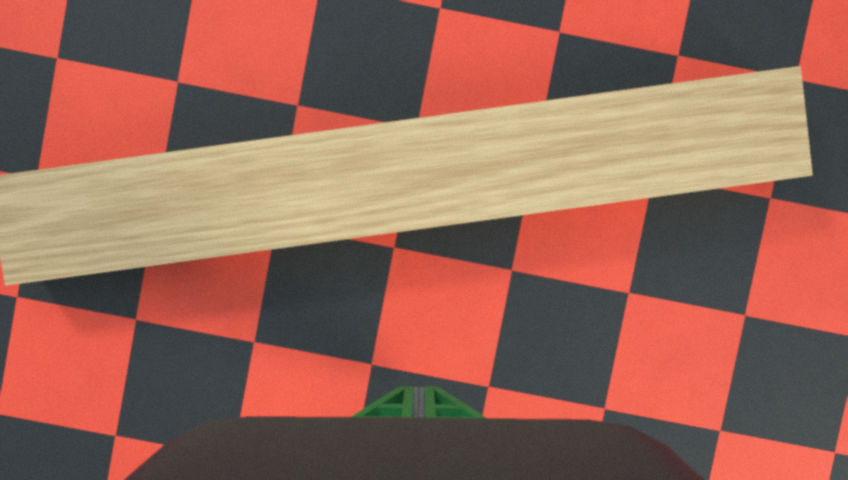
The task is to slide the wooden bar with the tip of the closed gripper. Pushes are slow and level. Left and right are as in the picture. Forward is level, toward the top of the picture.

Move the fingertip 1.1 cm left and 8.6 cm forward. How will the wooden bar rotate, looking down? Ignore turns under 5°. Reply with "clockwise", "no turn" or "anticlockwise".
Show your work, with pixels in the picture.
The push goes from (418, 397) to (381, 111).
In the picture, it goes mostly up.
The center of mass is at (402, 178).
The push's line passes left of the center of mass.
Pushing up, left of the center of mass, turns it clockwise.
Answer: clockwise

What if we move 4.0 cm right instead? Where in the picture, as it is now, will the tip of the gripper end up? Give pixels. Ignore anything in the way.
(551, 397)

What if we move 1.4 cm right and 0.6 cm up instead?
(466, 404)
